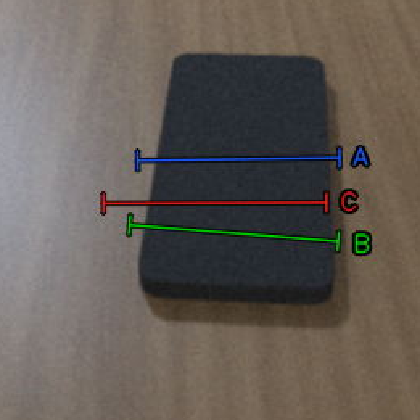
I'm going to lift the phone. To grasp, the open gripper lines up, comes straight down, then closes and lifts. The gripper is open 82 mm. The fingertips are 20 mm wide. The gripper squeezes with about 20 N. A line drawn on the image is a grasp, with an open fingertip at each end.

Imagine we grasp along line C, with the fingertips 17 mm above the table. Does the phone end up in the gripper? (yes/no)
no
